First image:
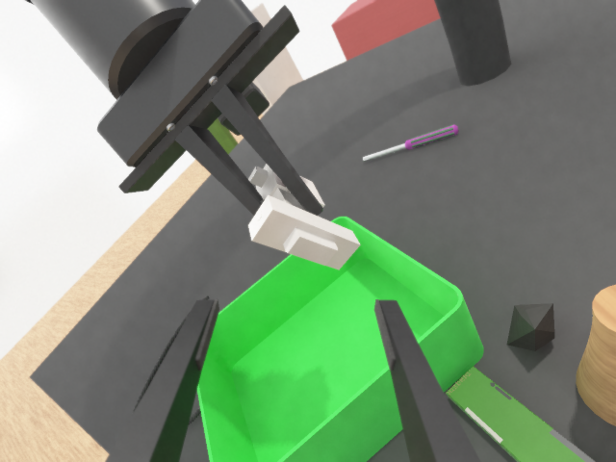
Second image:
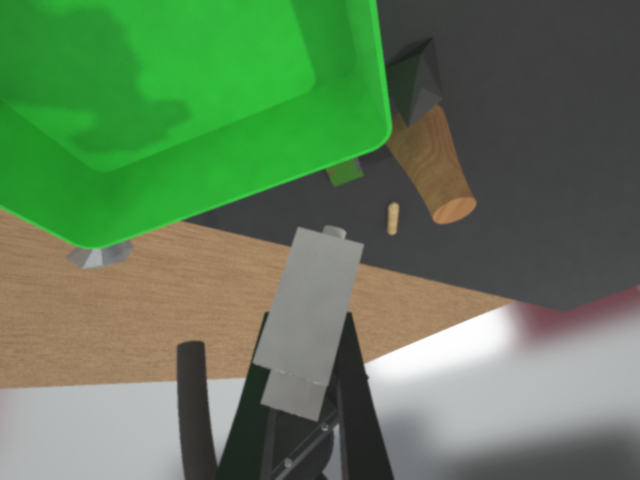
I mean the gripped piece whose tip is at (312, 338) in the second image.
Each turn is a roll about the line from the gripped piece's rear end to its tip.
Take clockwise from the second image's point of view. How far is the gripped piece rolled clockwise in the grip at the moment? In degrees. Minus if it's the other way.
16
